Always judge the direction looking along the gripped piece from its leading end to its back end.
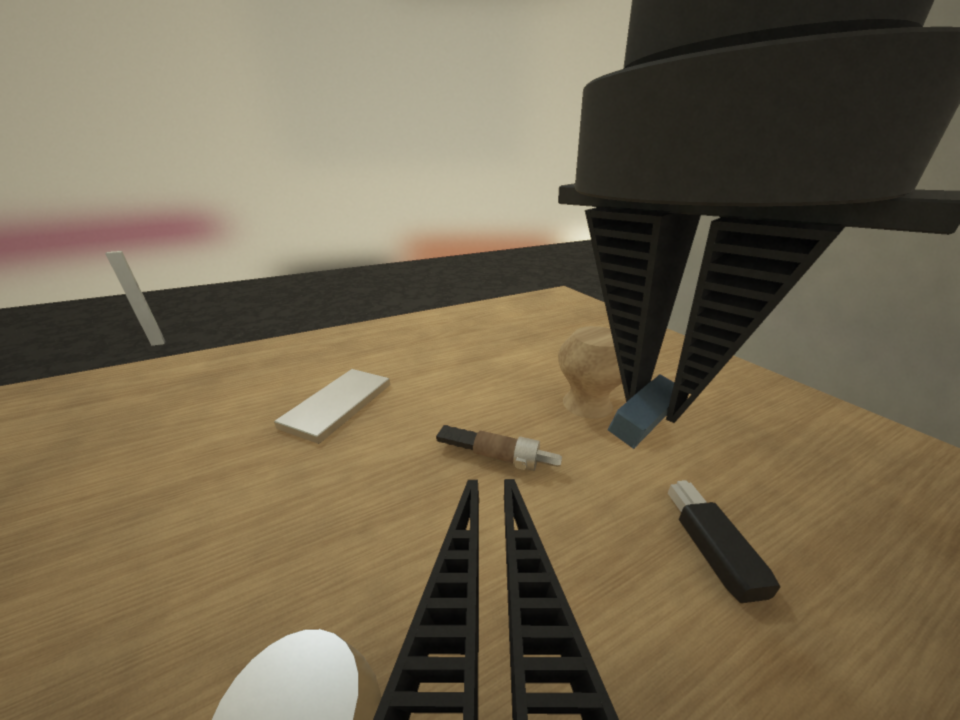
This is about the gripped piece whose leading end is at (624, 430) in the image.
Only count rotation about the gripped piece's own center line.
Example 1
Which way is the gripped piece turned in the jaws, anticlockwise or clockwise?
clockwise
